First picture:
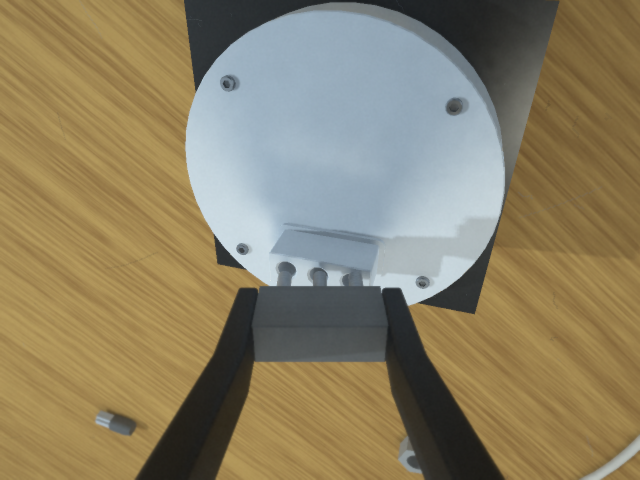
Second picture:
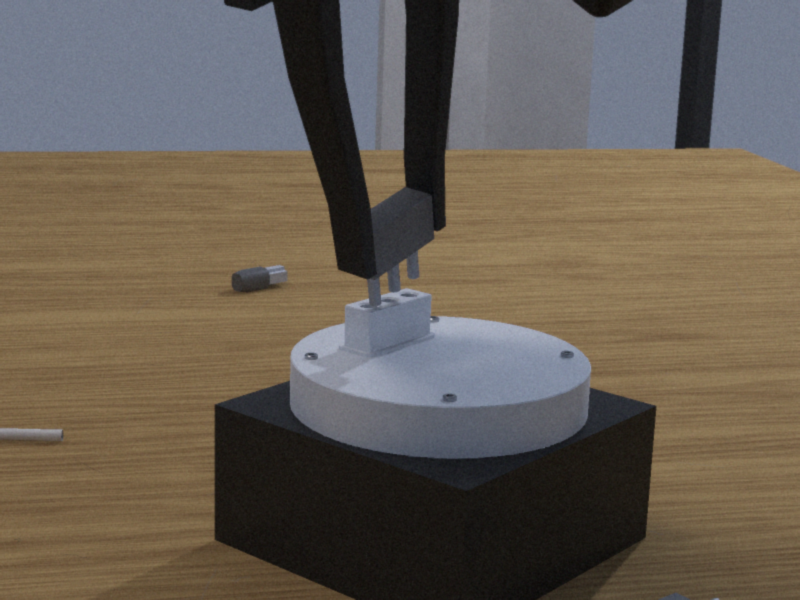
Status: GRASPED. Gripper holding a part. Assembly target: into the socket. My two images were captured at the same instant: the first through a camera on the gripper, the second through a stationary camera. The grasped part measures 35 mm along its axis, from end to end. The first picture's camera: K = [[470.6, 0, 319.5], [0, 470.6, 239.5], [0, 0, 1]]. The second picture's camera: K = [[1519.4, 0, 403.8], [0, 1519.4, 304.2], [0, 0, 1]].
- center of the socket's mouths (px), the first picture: (318, 276)
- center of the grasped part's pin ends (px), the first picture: (319, 276)
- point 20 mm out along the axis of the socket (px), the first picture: (301, 313)
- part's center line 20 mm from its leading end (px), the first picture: (319, 312)
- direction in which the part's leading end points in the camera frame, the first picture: [0.00, -0.47, 0.88]
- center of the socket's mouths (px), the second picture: (389, 299)
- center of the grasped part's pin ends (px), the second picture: (394, 289)
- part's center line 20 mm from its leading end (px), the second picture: (391, 244)
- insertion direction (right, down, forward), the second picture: [-0.03, 0.96, 0.27]
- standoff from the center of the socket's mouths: 5.3 mm
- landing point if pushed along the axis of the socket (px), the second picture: (394, 302)
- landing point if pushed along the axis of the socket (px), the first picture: (324, 267)
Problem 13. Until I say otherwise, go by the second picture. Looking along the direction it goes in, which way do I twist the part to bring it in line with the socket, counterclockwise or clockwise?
Twist it 2° clockwise.
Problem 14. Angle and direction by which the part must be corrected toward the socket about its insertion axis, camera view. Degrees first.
2° clockwise
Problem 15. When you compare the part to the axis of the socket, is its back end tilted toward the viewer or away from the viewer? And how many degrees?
16 degrees toward
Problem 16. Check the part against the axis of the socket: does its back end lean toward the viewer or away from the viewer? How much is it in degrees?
16 degrees toward
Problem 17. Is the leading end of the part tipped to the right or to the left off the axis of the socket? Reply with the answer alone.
right
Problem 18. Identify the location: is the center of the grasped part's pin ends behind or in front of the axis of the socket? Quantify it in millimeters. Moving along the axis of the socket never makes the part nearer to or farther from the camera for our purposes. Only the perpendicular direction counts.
4.4 mm in front
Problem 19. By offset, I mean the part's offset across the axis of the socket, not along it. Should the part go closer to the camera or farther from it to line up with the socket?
Farther
